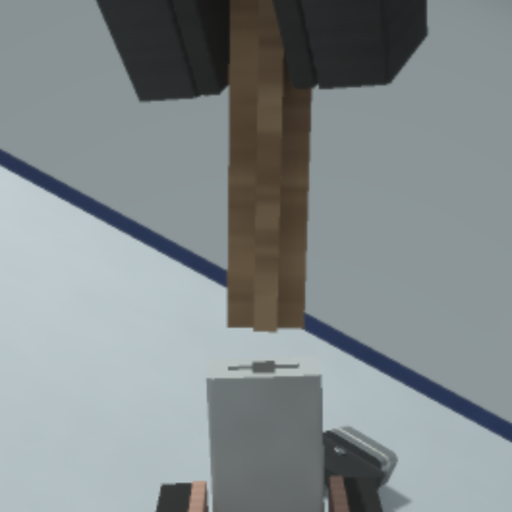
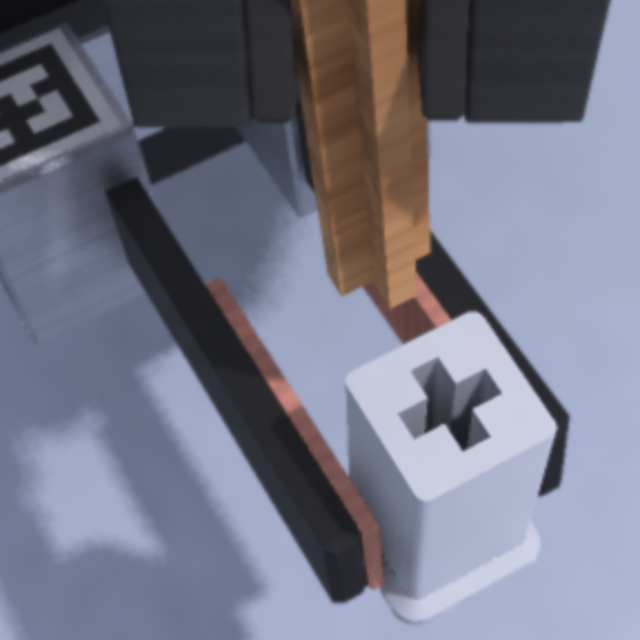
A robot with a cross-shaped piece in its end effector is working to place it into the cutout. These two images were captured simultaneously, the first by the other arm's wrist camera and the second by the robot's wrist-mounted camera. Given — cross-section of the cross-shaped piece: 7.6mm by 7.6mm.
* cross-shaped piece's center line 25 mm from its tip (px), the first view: (271, 52)
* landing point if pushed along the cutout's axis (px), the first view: (267, 384)

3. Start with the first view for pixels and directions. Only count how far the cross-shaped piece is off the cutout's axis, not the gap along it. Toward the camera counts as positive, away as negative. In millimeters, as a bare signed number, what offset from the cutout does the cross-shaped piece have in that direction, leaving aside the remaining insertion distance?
10.5

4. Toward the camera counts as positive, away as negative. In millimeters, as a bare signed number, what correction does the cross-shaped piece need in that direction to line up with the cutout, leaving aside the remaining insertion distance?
-10.5
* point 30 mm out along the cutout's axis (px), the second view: (476, 179)
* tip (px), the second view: (378, 263)

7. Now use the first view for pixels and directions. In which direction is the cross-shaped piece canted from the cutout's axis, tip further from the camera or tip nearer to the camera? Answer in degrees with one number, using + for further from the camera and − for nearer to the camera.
0.0
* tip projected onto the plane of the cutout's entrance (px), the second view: (378, 301)
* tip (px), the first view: (265, 326)

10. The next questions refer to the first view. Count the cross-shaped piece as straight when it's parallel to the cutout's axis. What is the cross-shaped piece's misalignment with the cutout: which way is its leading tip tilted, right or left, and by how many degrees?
Left, 3.2 degrees

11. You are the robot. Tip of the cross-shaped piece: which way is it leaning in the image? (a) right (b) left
b
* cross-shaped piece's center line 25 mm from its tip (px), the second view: (361, 55)
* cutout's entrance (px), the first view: (263, 367)
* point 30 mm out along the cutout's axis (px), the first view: (253, 71)
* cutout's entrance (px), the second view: (450, 403)
